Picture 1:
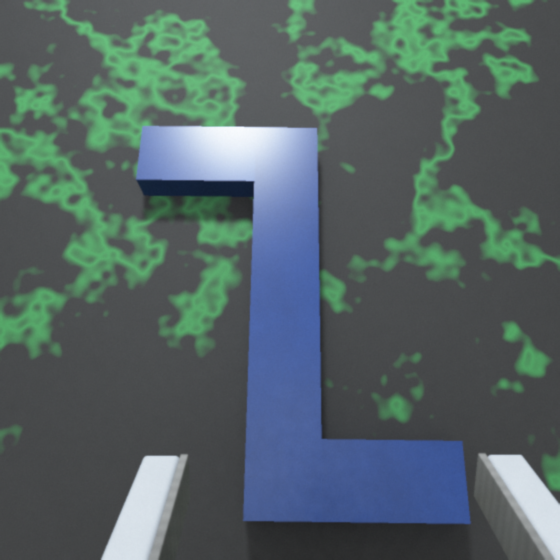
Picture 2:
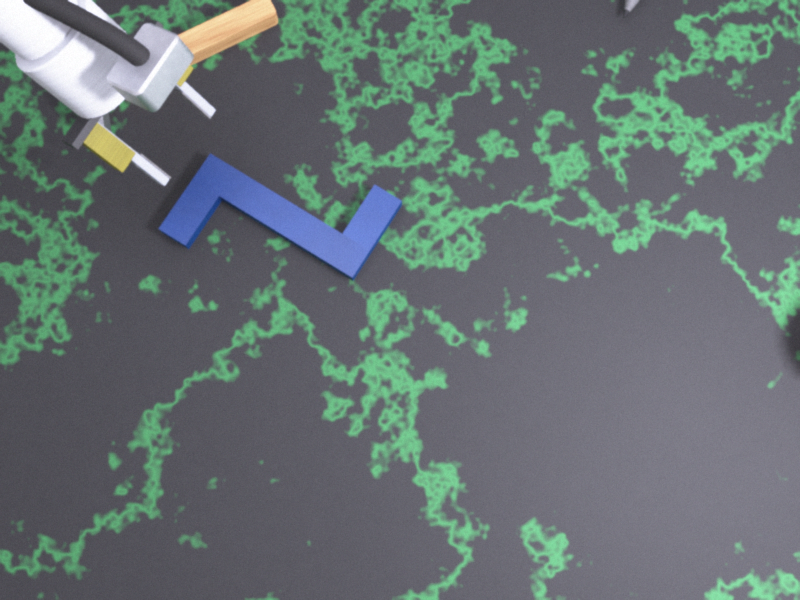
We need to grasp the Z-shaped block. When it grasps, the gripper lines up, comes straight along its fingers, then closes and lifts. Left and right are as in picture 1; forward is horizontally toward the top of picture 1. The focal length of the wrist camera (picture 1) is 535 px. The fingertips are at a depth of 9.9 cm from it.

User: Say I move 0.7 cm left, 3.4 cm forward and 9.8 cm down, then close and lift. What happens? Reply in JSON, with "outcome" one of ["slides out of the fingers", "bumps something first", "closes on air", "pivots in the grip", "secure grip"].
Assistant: {"outcome": "secure grip"}

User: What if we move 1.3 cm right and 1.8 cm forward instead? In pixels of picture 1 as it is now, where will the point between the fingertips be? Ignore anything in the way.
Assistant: [396, 377]

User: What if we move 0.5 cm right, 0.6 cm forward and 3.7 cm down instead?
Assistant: [336, 450]

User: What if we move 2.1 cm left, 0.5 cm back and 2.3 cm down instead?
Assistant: [226, 499]

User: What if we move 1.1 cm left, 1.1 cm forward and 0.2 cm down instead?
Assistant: [271, 415]
